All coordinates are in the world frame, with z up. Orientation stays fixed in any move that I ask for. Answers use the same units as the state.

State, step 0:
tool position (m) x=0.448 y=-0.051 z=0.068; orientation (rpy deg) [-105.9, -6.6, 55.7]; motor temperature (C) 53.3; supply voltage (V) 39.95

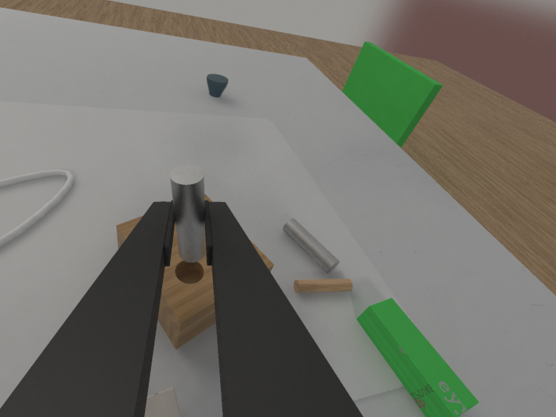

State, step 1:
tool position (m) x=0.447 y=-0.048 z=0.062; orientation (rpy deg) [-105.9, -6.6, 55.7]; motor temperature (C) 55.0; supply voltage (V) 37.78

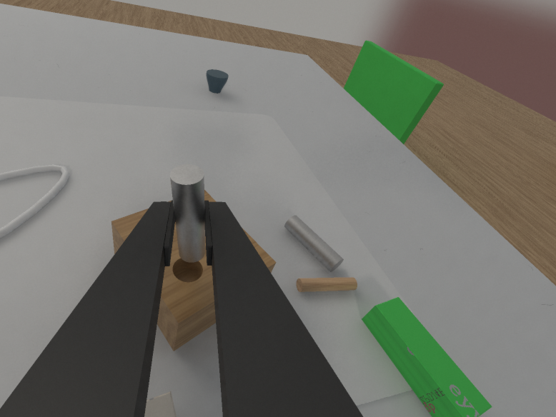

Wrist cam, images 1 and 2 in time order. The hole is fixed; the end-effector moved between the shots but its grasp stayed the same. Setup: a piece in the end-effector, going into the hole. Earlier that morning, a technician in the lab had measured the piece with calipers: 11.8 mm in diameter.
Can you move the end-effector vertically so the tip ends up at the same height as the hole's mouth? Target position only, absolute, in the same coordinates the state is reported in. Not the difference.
x=0.447 y=-0.048 z=0.050
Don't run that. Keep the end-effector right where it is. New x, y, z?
x=0.447 y=-0.048 z=0.062
